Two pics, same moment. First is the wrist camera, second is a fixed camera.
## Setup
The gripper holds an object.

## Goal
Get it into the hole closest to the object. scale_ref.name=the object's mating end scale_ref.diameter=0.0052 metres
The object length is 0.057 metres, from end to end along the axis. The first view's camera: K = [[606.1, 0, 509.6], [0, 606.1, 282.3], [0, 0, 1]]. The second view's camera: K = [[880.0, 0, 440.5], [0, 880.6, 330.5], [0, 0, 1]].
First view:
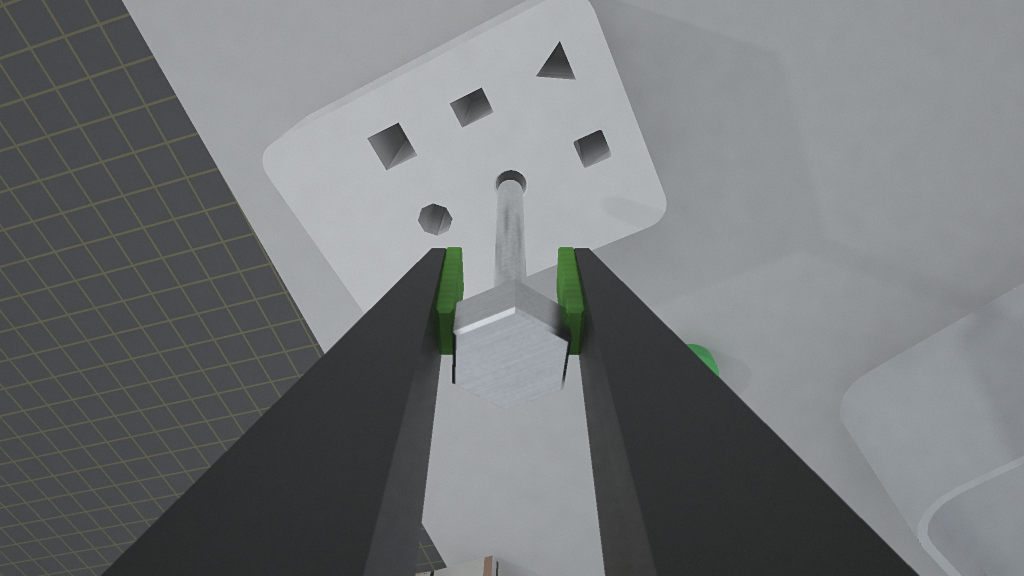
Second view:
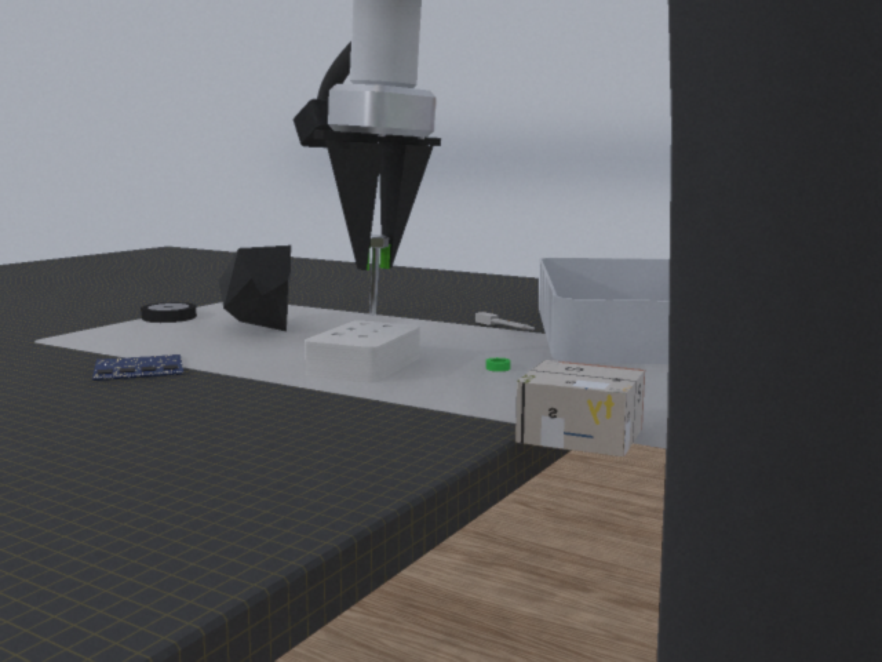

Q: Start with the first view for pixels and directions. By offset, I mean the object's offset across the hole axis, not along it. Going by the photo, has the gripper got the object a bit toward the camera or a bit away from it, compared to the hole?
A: A bit toward the camera, 3 mm.

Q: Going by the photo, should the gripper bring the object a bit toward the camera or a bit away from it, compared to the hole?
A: A bit away from the camera, 3 mm.

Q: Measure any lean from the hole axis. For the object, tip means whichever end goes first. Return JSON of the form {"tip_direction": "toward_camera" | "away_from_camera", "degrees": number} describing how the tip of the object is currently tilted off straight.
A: {"tip_direction": "toward_camera", "degrees": 3}

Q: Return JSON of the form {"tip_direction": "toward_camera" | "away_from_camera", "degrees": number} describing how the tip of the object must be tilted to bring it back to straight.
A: {"tip_direction": "away_from_camera", "degrees": 3}

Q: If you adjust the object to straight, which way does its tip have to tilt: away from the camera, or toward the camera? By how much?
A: Away from the camera, 3 degrees

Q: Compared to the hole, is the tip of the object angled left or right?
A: Left.

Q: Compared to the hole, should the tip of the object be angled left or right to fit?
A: Right.

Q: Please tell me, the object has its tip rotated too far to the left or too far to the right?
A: Too far to the left.
